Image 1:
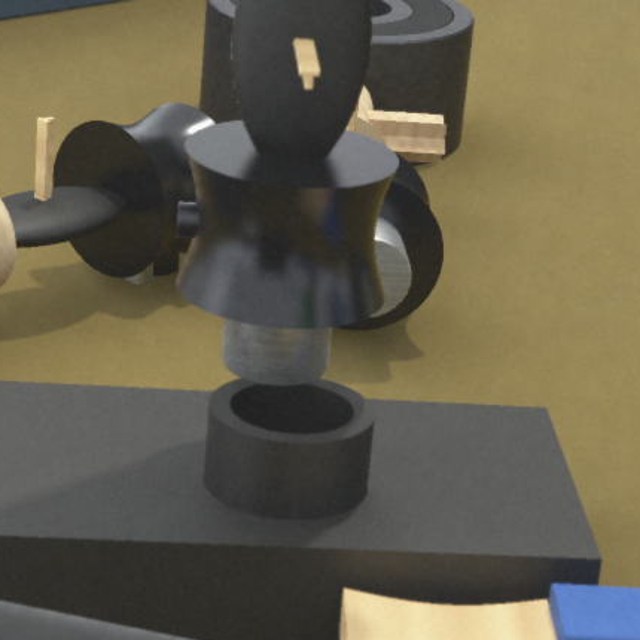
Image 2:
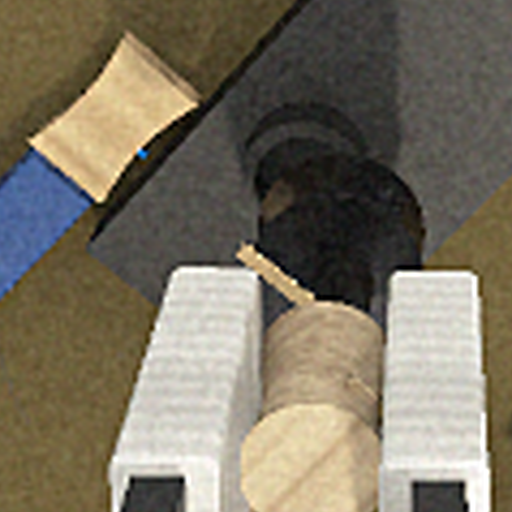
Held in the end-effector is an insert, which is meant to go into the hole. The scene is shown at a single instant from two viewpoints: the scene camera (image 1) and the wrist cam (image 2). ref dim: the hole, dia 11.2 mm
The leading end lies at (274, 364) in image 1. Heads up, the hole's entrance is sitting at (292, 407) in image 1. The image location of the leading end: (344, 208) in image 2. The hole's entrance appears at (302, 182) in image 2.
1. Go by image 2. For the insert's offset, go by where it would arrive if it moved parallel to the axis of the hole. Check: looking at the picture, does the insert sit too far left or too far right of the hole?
Too far right
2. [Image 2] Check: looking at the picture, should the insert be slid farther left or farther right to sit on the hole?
Farther left
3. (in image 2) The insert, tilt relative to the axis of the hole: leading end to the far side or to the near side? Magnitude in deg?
0 degrees
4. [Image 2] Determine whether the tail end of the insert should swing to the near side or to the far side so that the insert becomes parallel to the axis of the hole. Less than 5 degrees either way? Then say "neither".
neither
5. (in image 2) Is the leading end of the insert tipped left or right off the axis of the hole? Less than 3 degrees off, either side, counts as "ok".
ok
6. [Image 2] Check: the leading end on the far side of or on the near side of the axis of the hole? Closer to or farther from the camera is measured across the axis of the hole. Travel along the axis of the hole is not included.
Far side
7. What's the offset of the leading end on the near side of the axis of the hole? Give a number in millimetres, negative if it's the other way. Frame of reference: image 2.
-1.6
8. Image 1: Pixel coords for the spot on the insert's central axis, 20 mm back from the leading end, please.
(292, 155)
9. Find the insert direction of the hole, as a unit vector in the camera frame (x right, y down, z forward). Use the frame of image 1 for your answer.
[-0.11, 0.92, 0.38]
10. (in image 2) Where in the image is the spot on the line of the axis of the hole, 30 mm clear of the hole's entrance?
(283, 287)
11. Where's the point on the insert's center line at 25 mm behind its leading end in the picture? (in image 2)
(333, 297)
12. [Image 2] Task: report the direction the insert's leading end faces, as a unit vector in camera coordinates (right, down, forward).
[0.01, -0.39, 0.92]
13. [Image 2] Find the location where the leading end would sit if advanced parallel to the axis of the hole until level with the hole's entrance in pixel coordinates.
(345, 202)
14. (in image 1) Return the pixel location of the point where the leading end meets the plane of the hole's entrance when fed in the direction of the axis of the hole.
(273, 382)
